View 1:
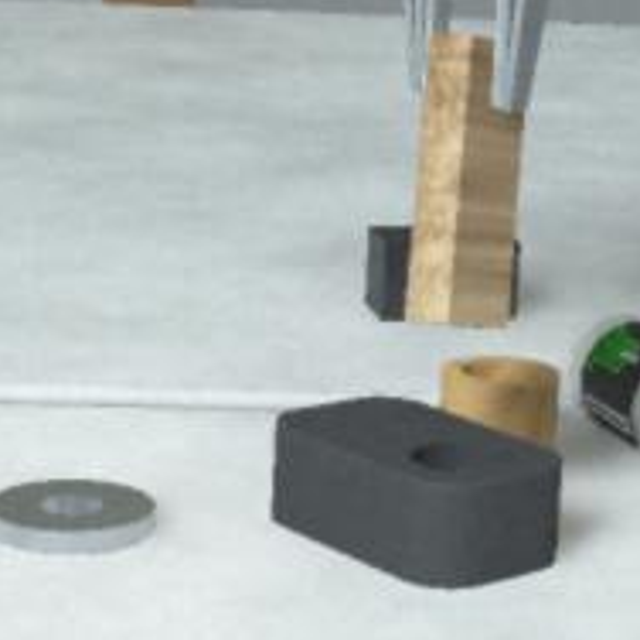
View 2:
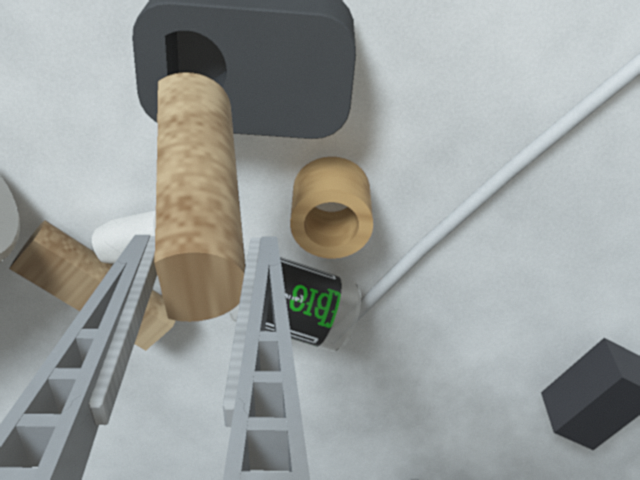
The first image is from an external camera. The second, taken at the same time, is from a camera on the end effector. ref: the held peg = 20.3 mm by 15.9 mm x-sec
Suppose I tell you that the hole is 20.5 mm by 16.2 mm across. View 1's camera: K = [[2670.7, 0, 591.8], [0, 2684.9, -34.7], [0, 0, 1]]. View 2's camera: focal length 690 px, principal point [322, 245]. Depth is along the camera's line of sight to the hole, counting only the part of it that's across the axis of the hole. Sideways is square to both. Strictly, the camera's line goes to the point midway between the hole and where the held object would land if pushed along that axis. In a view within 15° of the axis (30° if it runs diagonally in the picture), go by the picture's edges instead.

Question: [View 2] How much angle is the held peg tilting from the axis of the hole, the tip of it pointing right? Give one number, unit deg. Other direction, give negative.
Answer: -13.4
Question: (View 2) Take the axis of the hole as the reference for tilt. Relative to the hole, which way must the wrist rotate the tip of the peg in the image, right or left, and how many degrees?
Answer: Right, 13.4 degrees
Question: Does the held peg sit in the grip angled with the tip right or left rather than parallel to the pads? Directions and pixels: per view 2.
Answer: Left
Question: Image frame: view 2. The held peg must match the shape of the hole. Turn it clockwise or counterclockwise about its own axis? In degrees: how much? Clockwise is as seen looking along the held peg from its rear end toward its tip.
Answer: Clockwise, 3.6°
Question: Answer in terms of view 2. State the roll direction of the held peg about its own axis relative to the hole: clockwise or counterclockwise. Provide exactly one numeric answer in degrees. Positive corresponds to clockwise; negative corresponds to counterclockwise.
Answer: -3.6
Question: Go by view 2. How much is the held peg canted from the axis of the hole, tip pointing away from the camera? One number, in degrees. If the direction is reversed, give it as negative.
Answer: -6.4
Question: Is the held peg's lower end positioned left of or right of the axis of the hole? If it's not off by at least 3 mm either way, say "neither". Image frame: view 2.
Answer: Right
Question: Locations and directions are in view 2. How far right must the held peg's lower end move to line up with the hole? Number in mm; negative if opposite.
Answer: -3.8
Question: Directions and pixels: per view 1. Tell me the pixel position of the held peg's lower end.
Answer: [456, 325]
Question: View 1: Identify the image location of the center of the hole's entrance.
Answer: [463, 457]
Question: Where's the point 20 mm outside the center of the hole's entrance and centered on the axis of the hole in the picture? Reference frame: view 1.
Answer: [468, 356]
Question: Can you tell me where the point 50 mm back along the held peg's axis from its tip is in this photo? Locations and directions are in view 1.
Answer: [477, 69]
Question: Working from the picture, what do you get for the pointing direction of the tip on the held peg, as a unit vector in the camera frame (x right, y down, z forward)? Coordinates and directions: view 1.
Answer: [-0.08, 0.99, -0.15]
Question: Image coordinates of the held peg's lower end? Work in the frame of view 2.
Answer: [188, 109]
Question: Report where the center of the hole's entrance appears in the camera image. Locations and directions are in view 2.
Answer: [188, 68]
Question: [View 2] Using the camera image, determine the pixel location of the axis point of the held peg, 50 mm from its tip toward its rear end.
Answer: [192, 266]
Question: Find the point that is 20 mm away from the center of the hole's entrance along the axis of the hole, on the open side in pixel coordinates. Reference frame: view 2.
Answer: [174, 99]
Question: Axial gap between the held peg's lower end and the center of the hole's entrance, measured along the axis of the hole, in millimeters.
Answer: 25.2 mm
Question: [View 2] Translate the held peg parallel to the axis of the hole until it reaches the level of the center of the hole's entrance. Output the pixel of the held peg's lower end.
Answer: [204, 69]
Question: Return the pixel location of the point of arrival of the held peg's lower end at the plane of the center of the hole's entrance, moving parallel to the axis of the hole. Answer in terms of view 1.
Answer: [449, 452]
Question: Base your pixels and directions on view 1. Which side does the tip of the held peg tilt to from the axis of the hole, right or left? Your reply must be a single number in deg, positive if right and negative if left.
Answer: -1.6
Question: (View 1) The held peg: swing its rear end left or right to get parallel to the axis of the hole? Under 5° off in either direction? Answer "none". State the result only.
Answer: none
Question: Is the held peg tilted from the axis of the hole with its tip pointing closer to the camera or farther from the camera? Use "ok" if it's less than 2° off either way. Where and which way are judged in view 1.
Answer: Closer
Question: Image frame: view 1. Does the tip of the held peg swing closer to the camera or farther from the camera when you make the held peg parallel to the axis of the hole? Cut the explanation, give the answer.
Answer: Farther
